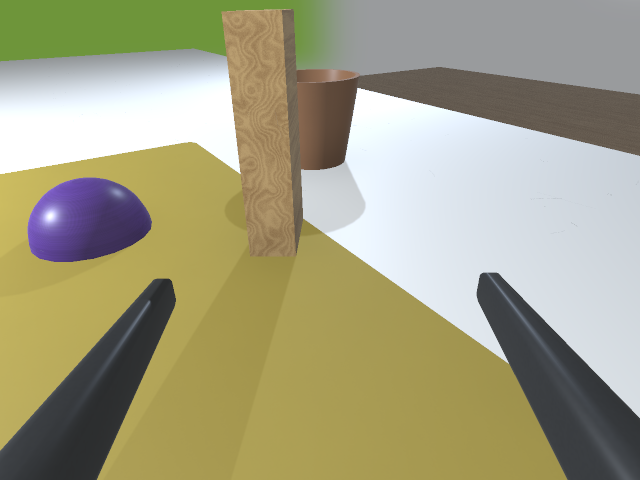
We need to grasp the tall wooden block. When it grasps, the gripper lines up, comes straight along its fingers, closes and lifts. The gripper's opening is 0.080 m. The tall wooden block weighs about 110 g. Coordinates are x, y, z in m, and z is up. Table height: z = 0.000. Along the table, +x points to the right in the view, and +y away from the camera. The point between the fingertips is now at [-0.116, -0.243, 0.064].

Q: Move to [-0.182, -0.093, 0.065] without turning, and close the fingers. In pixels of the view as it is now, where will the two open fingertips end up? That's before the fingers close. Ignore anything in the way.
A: [136, 137] and [276, 134]

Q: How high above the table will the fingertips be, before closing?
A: 0.065 m

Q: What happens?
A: A finger hits the tall wooden block on the way in.

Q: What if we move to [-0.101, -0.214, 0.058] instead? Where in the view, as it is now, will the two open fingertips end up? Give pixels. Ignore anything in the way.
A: [246, 254] and [491, 249]

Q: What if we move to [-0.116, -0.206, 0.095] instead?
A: [190, 138] and [454, 132]

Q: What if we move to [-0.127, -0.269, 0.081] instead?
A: [54, 298] and [476, 290]

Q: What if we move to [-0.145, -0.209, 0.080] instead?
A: [105, 188] and [358, 182]

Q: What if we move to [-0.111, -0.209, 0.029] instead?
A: [232, 312] and [448, 308]

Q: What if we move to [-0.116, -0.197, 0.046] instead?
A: [218, 259] and [431, 254]

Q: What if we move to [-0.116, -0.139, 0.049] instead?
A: [242, 191] and [405, 188]
